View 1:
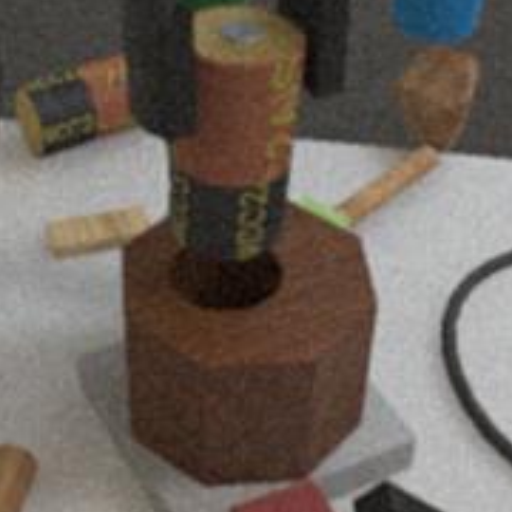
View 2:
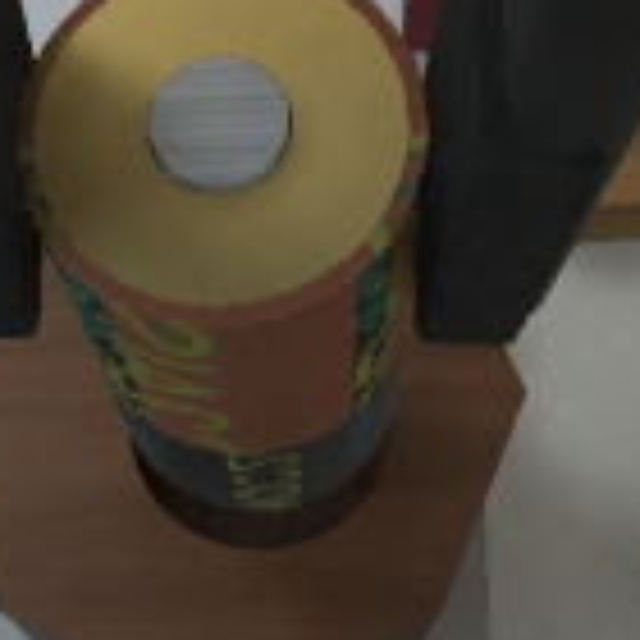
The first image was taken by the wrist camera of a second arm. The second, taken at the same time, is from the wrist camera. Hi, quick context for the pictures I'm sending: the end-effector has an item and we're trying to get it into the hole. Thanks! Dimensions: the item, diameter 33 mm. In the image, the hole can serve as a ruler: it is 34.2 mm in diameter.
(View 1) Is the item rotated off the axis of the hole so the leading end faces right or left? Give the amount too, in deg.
Left, 1.9 degrees

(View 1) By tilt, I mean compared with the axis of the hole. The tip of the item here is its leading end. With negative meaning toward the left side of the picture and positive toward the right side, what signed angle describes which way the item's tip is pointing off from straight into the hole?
-1.9°

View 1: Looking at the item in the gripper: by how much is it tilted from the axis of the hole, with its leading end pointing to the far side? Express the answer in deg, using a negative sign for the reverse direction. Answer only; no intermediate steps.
-0.9
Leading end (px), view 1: [226, 222]
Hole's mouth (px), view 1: [225, 272]
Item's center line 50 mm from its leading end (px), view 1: [237, 71]
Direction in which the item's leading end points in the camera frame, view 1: [-0.11, 0.71, 0.69]
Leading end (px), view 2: [258, 375]
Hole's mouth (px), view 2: [260, 421]
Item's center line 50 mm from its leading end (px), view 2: [229, 189]
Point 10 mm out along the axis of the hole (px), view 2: [259, 397]
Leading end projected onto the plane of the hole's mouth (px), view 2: [260, 421]
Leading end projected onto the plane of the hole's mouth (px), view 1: [225, 272]
